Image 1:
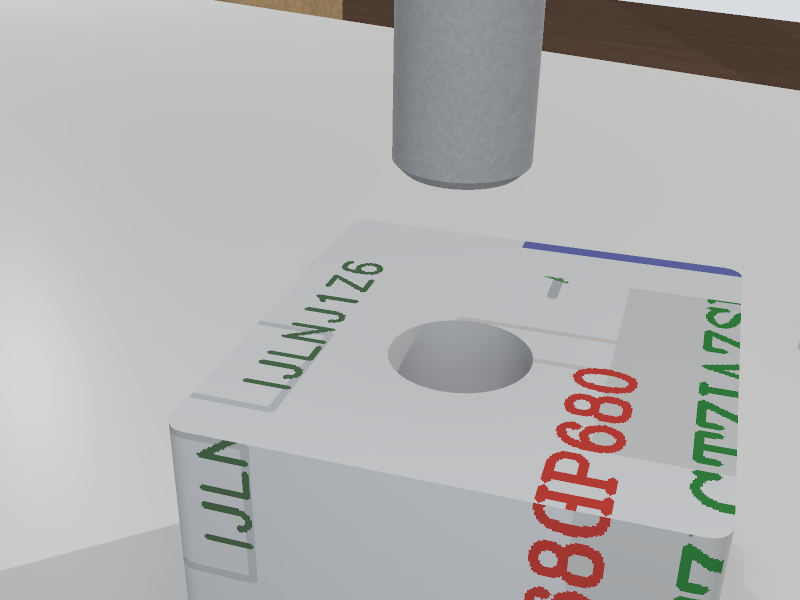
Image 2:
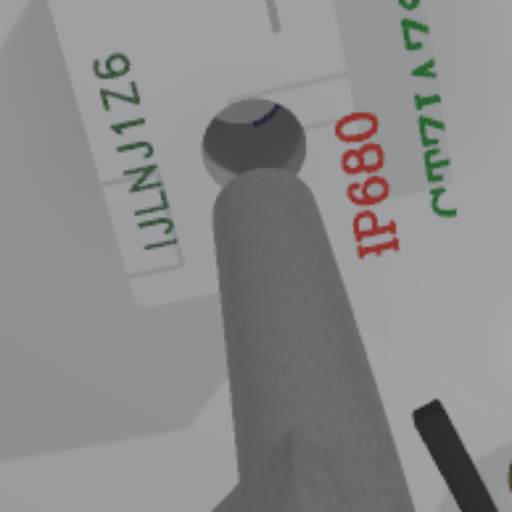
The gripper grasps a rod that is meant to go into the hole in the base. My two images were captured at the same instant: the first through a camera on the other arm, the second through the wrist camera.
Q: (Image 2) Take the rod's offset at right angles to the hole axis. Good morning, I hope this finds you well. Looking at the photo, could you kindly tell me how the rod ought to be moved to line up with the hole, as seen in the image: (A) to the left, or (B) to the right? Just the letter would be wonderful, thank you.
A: B
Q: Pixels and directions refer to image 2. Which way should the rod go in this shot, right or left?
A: It should go right.
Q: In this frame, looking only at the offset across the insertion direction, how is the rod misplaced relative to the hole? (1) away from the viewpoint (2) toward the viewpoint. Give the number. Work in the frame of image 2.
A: 1
